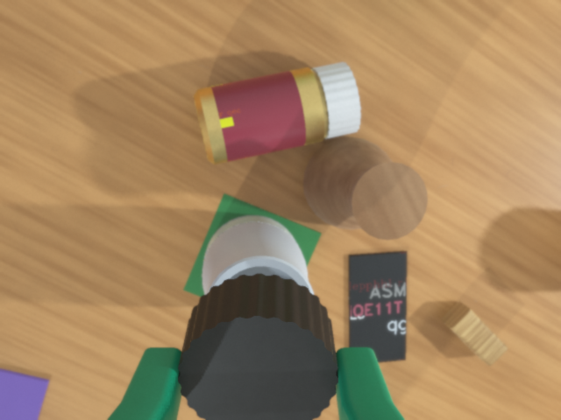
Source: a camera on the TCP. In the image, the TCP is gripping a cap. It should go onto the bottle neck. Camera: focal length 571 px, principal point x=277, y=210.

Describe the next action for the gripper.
Tilt the cap's back end 7 degrees right and 18 degrees to the near side, pivoting on its leading end. Move the cap 1 mm right. Then push it straight on.

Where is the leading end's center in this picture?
x=260, y=333

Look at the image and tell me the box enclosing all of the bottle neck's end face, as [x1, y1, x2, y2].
[206, 258, 313, 361]

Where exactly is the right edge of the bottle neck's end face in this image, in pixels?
x=313, y=302

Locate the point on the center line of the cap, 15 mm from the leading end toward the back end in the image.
x=258, y=372

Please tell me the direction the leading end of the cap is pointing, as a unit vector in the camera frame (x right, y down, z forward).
[0.00, -0.46, 0.89]

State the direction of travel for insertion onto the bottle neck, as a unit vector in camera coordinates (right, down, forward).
[-0.08, -0.14, 0.99]

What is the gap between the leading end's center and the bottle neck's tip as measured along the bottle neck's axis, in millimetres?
18 mm

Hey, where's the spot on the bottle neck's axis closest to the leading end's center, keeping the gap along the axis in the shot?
x=264, y=332

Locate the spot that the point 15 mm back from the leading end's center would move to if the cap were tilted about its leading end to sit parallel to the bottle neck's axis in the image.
x=263, y=355

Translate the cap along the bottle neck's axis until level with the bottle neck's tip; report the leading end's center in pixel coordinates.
x=256, y=312
